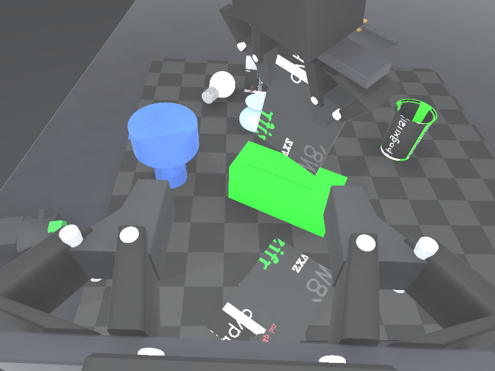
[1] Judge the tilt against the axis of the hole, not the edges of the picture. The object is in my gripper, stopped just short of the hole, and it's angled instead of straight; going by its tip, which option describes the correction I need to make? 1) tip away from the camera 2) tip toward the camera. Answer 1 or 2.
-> 2
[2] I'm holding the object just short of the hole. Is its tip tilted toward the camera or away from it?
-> Away from the camera.
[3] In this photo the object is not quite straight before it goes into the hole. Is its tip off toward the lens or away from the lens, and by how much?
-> Away from the lens, 6°
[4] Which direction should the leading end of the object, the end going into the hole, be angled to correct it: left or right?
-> right
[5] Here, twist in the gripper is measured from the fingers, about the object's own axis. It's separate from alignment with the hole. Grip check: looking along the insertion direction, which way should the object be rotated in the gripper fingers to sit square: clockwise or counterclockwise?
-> Clockwise
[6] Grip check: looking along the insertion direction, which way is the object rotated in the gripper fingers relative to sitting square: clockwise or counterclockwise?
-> Counterclockwise
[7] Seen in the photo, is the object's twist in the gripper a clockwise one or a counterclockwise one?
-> It's a counterclockwise twist.
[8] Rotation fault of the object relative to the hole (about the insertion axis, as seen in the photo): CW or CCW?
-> CW
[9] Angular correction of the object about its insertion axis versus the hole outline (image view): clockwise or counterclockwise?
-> counterclockwise
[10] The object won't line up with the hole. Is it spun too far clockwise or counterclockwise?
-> It's spun 12° too far clockwise.
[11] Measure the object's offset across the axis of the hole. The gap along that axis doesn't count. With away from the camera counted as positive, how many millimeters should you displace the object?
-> -3.9 mm
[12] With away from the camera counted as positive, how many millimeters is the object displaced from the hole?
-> 3.9 mm
